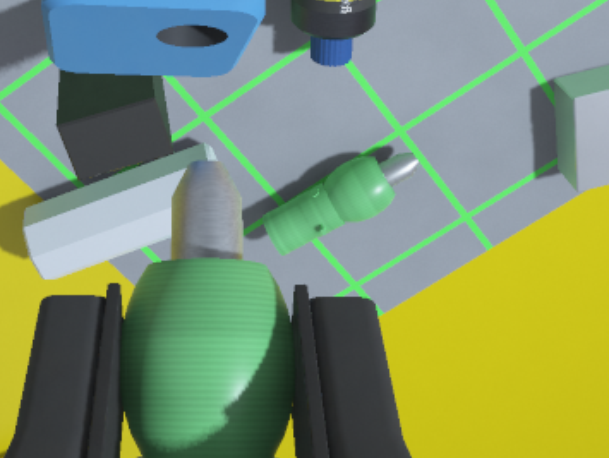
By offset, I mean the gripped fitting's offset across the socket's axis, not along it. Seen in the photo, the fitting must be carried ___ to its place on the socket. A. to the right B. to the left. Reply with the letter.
B

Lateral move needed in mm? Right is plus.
-1.9 mm

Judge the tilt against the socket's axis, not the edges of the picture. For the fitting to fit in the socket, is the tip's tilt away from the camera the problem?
Yes

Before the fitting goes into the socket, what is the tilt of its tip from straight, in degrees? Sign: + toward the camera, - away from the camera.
-4.1°

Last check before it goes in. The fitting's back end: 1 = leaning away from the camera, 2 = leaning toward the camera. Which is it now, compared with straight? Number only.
2
